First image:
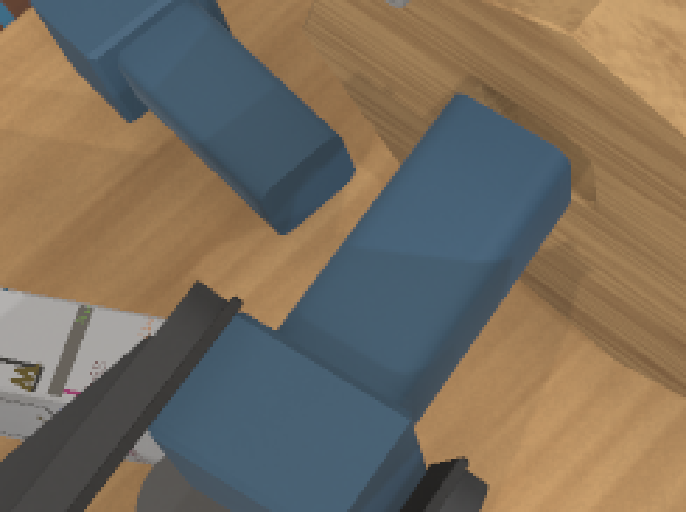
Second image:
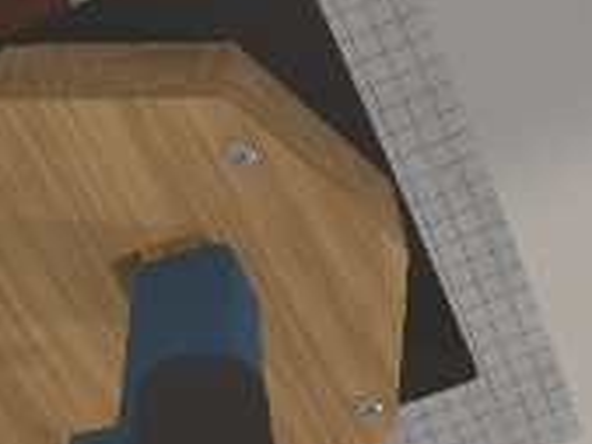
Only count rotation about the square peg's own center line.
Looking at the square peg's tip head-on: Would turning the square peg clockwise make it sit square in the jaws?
No
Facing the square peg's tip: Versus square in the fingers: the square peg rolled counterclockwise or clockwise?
Clockwise
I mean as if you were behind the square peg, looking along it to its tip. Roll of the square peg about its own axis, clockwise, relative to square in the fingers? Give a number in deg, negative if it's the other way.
-21
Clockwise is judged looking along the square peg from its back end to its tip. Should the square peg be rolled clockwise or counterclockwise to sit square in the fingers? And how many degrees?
Clockwise, 21°
